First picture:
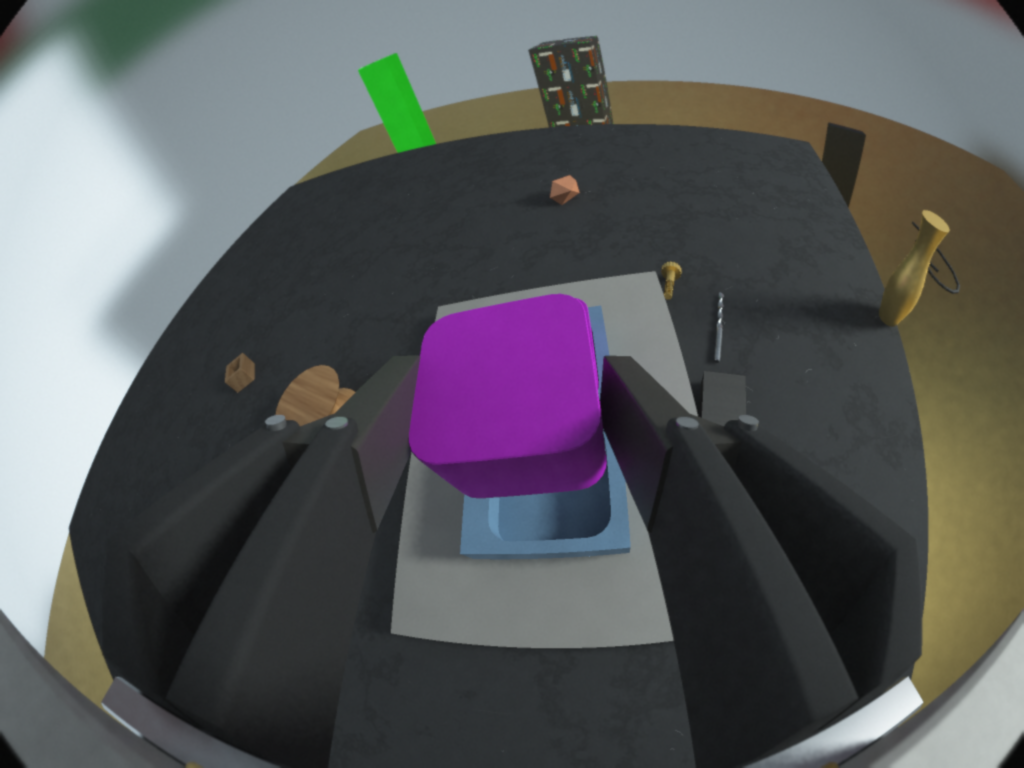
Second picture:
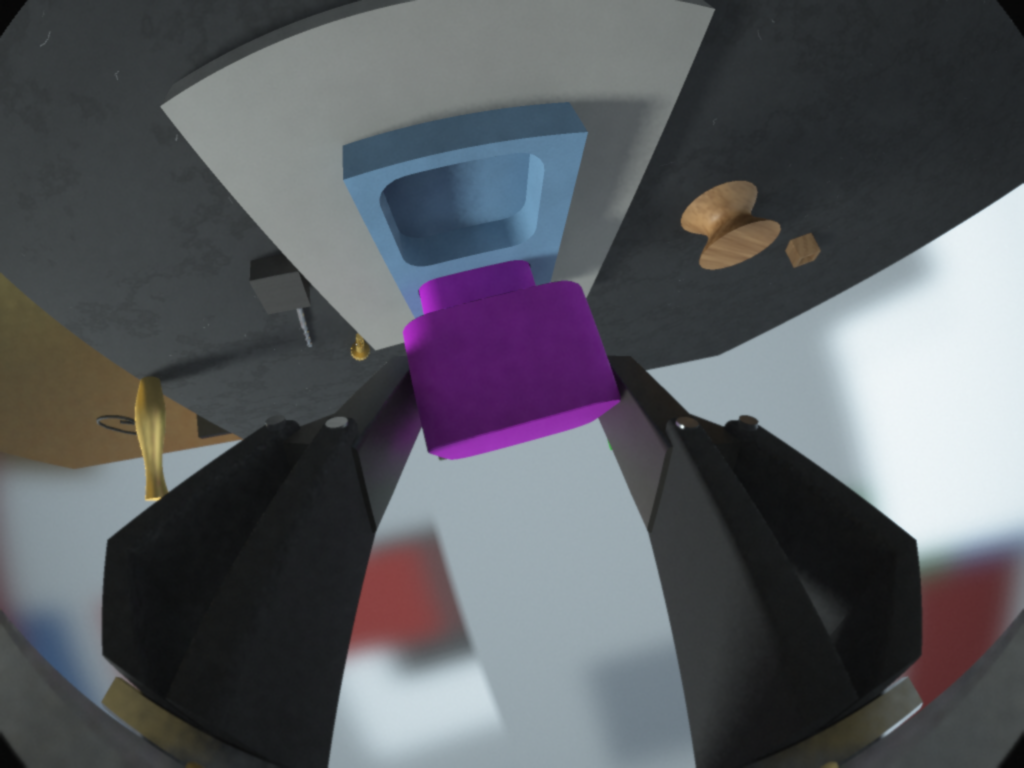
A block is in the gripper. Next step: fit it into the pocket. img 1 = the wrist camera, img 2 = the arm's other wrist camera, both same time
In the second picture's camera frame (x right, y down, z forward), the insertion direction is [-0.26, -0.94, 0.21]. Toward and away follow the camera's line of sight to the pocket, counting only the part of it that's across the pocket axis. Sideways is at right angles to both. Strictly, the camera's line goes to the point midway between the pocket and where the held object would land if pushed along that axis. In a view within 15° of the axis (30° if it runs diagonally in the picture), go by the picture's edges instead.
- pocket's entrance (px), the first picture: (547, 480)
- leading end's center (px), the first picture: (526, 423)
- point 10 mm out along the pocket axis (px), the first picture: (543, 473)
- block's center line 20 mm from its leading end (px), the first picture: (512, 395)
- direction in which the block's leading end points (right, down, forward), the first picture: [0.26, 0.52, 0.81]
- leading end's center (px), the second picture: (495, 332)
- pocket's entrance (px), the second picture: (466, 216)
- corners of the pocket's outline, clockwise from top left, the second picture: (371, 185), (547, 148), (534, 242), (408, 271)
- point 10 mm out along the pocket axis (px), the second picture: (472, 237)
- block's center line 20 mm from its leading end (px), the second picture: (511, 390)
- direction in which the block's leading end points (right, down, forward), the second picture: [-0.26, -0.94, 0.23]
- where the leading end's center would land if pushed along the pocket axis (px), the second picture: (467, 227)
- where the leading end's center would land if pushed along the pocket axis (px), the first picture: (548, 466)
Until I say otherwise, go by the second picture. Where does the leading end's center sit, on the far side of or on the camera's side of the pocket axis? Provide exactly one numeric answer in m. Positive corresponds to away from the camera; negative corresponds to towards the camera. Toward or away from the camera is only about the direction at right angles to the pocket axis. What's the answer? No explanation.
0.007
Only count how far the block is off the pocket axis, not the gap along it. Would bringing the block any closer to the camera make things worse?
No
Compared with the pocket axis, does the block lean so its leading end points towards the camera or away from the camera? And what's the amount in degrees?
1.4° away
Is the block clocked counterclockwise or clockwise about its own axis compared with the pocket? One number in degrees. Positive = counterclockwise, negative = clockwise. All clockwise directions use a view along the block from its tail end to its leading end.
1.4
